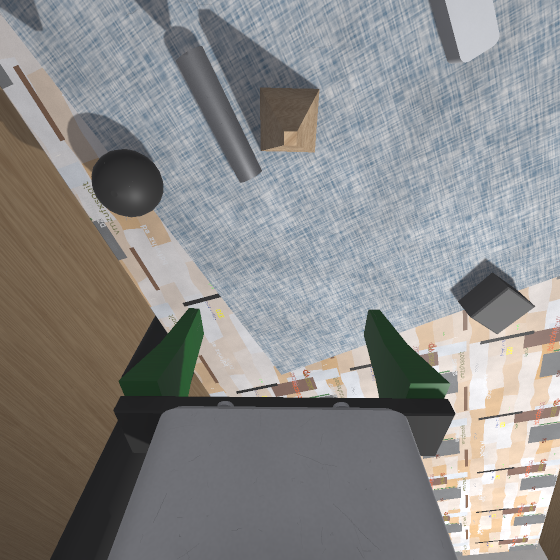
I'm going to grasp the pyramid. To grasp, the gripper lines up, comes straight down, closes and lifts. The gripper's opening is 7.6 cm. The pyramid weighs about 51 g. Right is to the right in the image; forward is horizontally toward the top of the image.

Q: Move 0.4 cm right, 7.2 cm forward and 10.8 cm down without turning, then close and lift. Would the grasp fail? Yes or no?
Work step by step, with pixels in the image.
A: Open fingertips: (231, 122) and (352, 121)
Their height above the table: 7.6 cm
Way in: clear.
The fingers overlap it by 1.8 cm from their tips.
Width at the pads: 1.4 cm
Once gripped, the pads press on it about 10° from head-on.
Weight: about 51 g
Center of mass: (289, 125), 0.4 cm horizontally from the middle of where it's gripped
The pads can hold that.
Answer: No

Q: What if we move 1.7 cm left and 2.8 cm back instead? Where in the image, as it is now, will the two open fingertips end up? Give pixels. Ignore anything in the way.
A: (175, 362) and (323, 363)

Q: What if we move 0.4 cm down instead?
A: (203, 315) and (364, 316)
